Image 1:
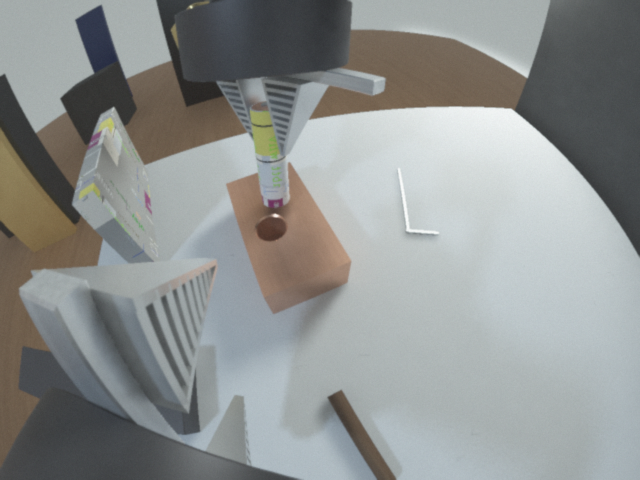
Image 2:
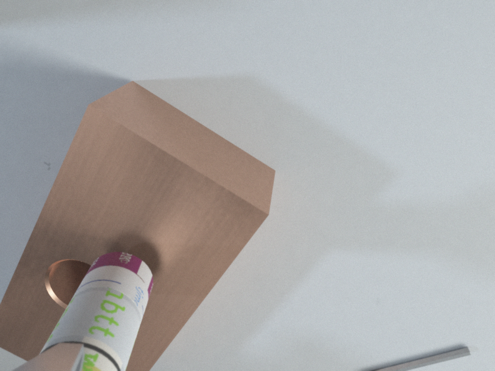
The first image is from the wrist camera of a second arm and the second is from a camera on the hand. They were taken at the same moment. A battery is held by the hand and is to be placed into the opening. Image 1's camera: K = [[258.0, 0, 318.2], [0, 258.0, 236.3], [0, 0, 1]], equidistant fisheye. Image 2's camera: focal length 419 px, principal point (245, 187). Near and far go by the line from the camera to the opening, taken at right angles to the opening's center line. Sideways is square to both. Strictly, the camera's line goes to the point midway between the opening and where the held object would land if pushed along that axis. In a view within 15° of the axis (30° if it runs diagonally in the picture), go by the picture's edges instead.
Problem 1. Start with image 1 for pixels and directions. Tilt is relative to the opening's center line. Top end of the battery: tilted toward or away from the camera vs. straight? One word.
away
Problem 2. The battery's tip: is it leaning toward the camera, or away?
toward
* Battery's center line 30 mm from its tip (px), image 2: (85, 359)
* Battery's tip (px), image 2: (121, 278)
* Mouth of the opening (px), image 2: (77, 288)
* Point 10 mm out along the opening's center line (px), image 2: (61, 309)
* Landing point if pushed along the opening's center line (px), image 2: (128, 267)
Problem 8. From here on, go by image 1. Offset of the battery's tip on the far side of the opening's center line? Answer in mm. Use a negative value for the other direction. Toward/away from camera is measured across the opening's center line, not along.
19
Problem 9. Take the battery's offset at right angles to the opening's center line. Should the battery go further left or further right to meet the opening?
left
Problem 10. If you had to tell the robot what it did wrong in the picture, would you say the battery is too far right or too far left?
I'd say it's too far right.
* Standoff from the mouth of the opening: 5 mm
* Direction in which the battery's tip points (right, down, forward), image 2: [0.00, -0.40, 0.92]
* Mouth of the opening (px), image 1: (271, 227)
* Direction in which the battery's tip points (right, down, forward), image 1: [-0.02, 0.67, 0.74]
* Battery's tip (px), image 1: (275, 199)
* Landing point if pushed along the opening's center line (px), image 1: (277, 204)
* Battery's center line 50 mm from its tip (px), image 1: (268, 130)
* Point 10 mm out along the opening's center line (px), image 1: (268, 217)
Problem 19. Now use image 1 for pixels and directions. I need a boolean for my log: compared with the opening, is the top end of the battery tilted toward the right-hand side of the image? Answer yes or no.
yes
